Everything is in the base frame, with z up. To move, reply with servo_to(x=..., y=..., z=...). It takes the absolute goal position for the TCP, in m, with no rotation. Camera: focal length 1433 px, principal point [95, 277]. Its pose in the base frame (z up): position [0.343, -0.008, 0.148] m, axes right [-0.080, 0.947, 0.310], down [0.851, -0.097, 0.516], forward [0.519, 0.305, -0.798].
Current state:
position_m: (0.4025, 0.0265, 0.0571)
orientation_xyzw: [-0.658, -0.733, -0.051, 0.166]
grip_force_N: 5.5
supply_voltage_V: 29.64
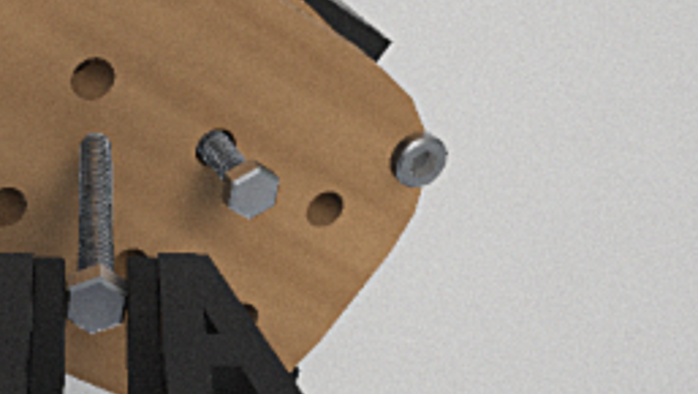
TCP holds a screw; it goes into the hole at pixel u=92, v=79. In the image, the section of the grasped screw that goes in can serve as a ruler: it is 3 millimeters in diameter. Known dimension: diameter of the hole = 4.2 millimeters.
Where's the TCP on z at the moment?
0.0571 m
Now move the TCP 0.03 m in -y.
servo_to(x=0.4025, y=-0.0035, z=0.0571)
